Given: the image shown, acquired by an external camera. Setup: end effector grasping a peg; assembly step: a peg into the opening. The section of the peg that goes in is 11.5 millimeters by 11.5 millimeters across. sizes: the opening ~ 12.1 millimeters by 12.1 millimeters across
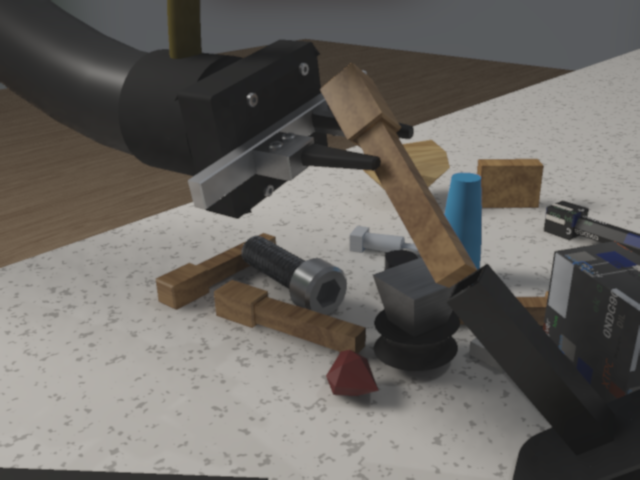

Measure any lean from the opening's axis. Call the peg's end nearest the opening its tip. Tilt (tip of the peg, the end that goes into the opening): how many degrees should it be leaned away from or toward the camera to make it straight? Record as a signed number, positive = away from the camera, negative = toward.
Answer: 31°
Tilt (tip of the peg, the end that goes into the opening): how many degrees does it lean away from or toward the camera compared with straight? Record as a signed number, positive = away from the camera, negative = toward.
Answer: -31°
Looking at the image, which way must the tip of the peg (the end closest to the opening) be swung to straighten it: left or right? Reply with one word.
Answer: right
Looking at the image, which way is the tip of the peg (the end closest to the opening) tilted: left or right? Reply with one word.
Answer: left
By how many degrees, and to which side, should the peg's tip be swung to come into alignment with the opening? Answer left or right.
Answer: 10 degrees, right
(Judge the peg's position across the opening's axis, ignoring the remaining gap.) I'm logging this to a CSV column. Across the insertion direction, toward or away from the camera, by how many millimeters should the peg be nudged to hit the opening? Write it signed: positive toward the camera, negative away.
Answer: -19.9
